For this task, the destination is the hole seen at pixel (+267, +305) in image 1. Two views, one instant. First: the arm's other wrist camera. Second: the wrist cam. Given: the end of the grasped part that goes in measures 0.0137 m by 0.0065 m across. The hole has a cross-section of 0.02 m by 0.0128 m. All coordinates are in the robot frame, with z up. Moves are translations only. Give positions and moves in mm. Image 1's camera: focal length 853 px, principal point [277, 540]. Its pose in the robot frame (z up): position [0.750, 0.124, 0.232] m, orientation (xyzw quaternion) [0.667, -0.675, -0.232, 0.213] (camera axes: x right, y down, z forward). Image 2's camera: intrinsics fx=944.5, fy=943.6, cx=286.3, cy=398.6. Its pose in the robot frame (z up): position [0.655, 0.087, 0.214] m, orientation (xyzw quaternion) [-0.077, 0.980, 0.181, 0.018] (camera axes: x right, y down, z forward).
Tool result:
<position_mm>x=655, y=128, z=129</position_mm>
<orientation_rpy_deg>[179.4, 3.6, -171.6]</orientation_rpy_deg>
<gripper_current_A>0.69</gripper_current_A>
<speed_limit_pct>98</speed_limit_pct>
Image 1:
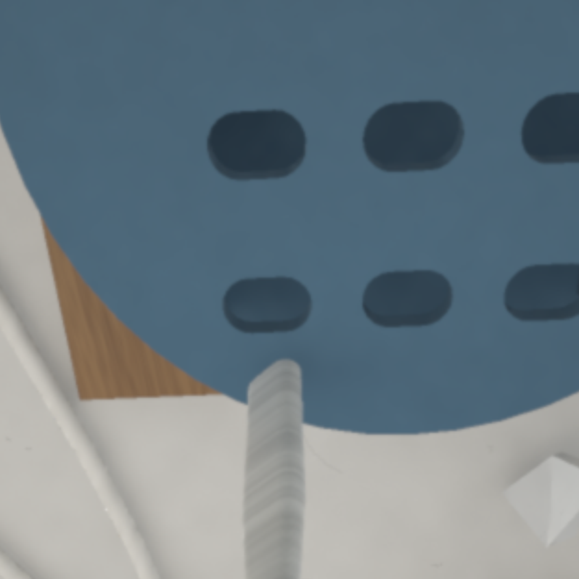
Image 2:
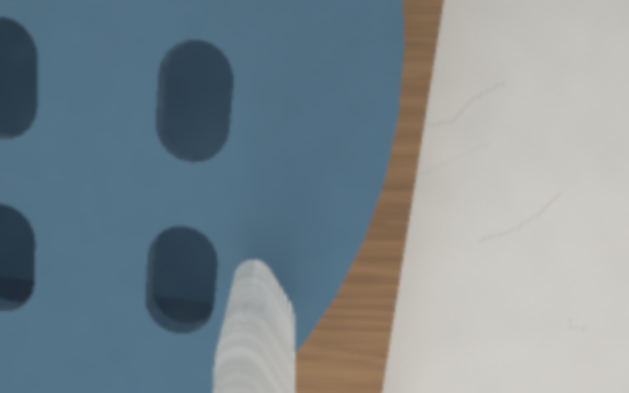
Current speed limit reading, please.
98%

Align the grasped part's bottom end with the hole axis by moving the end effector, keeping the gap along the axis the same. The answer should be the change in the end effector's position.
x=15, y=1, z=0
